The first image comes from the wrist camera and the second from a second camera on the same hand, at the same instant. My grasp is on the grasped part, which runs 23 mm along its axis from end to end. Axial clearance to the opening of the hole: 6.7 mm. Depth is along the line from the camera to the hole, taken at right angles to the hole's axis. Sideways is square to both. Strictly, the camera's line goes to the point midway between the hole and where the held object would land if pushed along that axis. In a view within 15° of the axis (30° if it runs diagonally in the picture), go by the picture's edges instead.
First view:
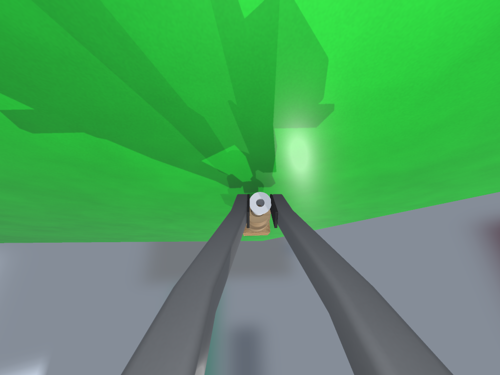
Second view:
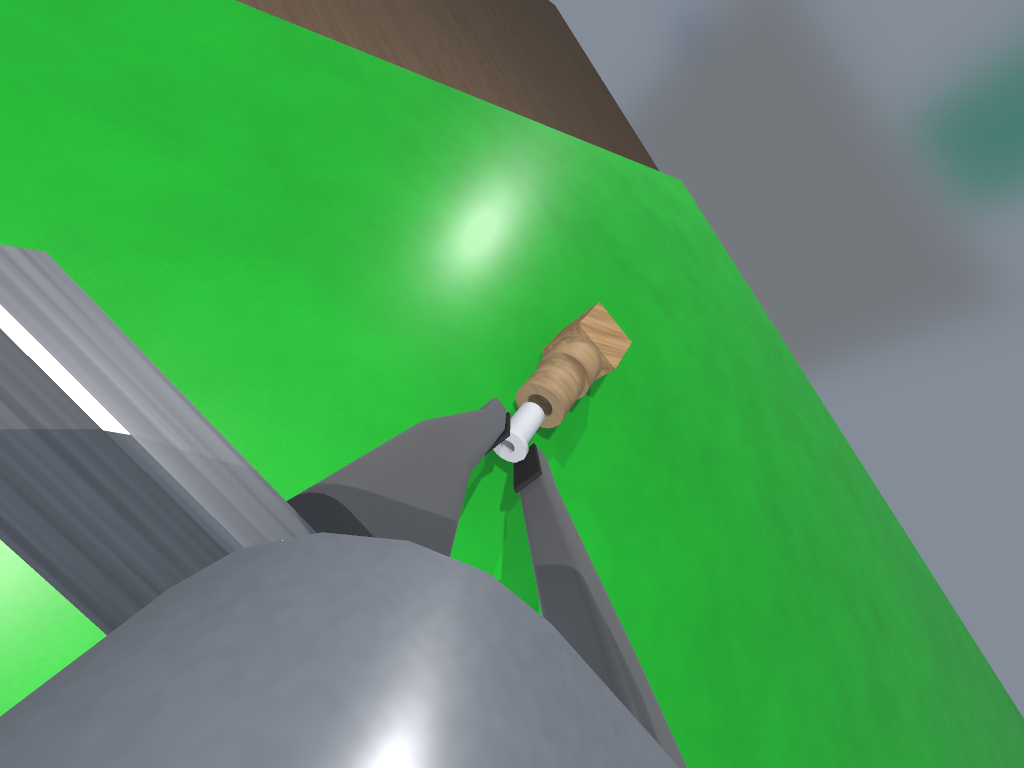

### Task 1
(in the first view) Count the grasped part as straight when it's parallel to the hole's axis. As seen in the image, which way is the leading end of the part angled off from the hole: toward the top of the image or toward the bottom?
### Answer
top
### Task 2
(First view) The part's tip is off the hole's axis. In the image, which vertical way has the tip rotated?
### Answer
Up
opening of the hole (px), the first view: (257, 209)
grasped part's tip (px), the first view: (258, 208)
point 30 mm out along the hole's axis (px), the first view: (259, 198)
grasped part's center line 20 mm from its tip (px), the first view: (260, 203)
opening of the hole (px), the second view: (538, 406)
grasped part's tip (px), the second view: (532, 413)
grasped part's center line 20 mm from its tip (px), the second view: (511, 441)
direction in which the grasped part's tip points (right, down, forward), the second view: [0.45, -0.49, 0.75]
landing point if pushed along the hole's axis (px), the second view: (539, 404)
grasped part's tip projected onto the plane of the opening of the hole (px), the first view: (258, 210)
